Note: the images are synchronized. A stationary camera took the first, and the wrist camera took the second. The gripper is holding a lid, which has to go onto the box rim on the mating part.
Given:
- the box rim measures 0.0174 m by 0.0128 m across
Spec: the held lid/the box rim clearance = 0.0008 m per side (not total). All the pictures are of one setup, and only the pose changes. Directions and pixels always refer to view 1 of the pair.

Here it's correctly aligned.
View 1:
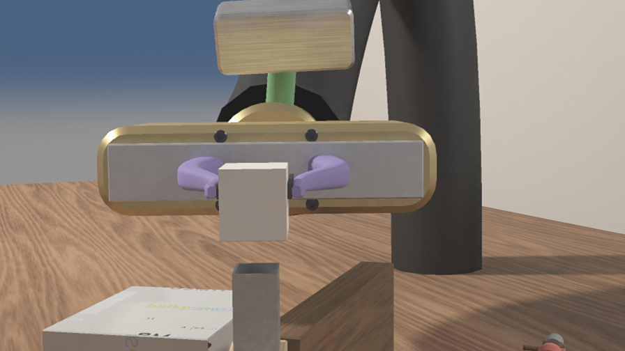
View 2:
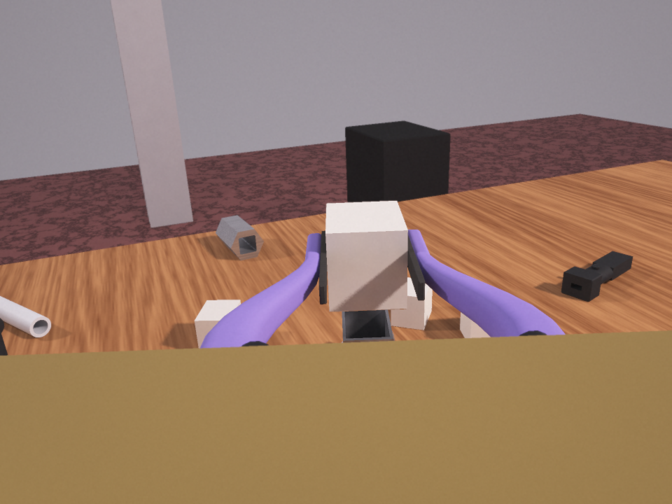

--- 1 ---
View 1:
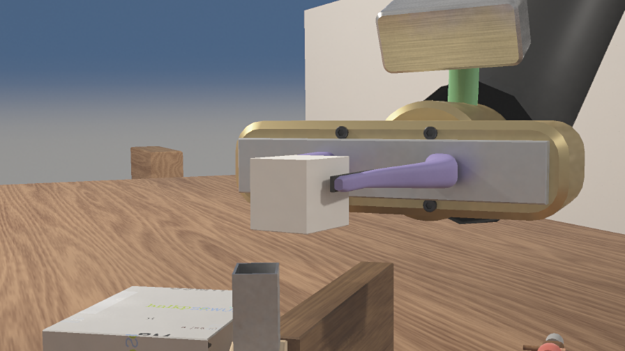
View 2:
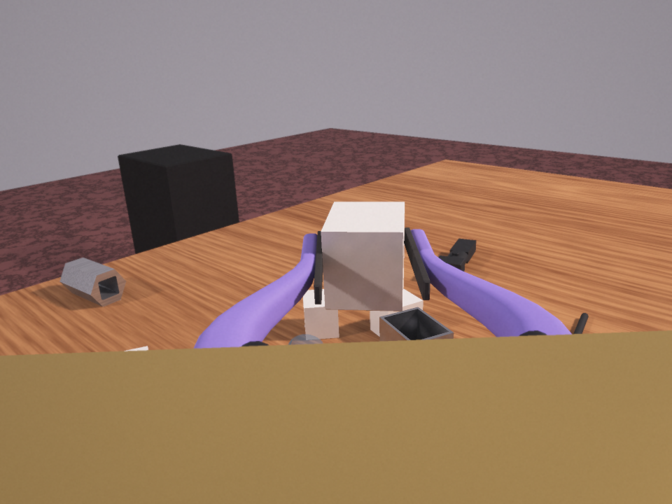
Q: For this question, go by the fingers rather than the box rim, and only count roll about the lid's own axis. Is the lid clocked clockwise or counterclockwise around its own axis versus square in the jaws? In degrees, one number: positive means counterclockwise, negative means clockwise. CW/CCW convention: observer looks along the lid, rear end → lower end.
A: -7.7
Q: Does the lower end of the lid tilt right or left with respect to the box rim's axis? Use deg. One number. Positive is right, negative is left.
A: -0.5
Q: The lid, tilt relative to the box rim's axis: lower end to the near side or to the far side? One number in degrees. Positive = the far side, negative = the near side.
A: -1.0
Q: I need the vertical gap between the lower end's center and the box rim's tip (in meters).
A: 0.0123
